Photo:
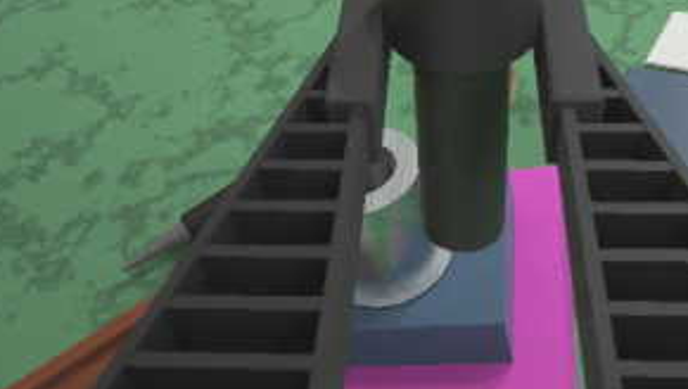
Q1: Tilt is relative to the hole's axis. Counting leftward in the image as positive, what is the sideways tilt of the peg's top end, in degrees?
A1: -9°

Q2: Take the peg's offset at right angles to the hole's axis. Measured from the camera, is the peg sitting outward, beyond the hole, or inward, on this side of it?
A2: Inward

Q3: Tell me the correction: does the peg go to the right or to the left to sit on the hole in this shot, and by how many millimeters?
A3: To the left, 15.9 millimeters

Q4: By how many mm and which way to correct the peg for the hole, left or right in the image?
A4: 15.9 mm left

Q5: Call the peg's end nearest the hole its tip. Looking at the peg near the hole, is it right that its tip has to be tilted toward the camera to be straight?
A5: Yes

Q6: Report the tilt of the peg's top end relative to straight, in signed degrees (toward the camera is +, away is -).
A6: +3°

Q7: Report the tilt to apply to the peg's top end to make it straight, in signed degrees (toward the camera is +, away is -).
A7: -3°
